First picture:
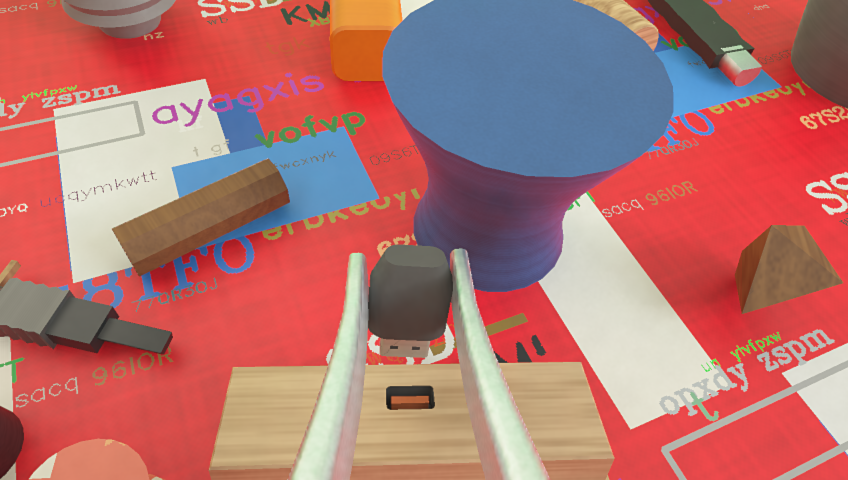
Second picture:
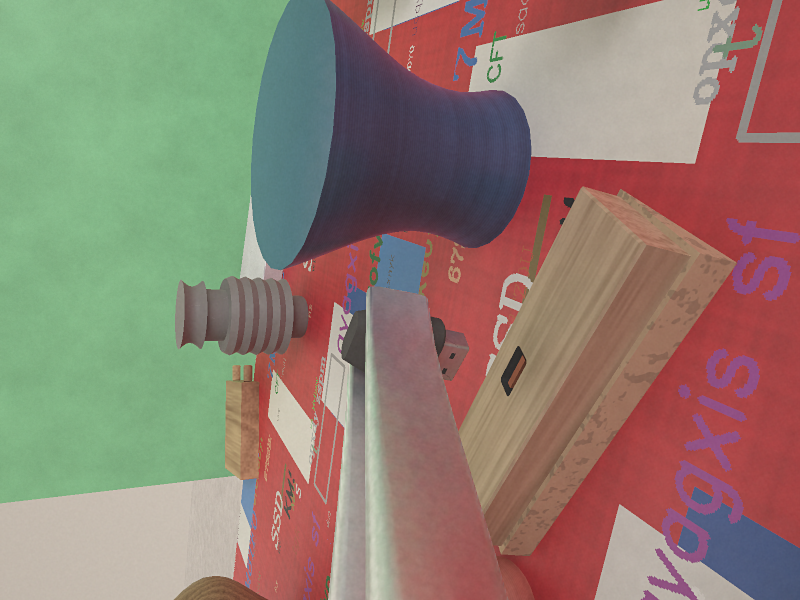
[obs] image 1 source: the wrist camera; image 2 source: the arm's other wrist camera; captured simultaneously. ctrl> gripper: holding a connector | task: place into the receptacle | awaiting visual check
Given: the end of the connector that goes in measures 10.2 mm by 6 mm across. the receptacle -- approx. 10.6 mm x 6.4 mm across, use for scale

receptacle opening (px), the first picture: (410, 397)
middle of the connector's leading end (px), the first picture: (403, 346)
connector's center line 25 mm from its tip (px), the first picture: (414, 258)
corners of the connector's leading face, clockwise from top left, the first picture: (379, 335), (426, 337), (428, 358), (379, 356)
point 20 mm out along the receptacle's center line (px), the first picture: (414, 334)
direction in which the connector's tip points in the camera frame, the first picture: [-0.11, 0.77, 0.63]
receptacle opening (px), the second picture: (513, 371)
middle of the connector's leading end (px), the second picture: (457, 357)
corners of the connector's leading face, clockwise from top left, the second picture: (463, 331), (470, 348), (451, 382), (446, 364)
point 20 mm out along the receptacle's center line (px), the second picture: (430, 356)
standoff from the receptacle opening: 11.9 mm
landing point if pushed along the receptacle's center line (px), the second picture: (505, 365)
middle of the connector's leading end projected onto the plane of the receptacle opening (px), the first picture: (401, 383)
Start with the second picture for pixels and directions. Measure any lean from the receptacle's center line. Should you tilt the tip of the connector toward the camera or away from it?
toward
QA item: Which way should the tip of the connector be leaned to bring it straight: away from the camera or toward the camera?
The tip should be leaned 3.2° toward the camera.
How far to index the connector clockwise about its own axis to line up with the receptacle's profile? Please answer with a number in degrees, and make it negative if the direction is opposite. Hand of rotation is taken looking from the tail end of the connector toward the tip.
-1.6
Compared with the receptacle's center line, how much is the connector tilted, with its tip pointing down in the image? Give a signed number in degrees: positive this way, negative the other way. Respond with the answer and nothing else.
1.4
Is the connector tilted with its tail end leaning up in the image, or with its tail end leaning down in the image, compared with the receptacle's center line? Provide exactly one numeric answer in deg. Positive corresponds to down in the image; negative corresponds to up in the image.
-1.4
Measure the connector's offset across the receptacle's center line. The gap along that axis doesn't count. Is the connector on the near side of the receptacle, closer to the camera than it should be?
No
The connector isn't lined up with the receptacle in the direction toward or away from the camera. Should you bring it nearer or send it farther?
Nearer
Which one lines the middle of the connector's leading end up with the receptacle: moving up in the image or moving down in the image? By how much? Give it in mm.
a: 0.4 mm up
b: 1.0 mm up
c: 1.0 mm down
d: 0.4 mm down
c
